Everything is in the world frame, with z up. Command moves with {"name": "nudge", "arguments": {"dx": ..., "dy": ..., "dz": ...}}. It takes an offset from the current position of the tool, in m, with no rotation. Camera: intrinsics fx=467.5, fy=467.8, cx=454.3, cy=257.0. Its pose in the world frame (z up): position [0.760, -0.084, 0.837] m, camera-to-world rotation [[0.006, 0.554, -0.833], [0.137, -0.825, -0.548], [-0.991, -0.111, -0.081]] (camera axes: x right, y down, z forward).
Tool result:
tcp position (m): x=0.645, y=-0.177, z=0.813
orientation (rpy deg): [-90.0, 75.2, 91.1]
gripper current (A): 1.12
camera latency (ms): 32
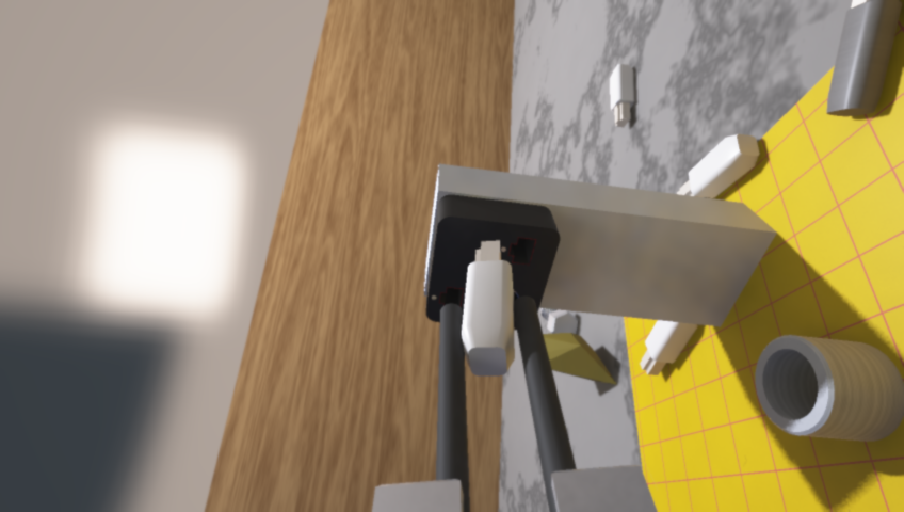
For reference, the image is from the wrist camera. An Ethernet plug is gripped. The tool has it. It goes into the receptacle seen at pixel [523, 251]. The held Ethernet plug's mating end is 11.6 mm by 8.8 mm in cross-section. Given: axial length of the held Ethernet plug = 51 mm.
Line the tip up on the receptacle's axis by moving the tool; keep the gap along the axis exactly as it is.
{"name": "nudge", "arguments": {"dx": 0.000, "dy": -0.007, "dz": -0.016}}
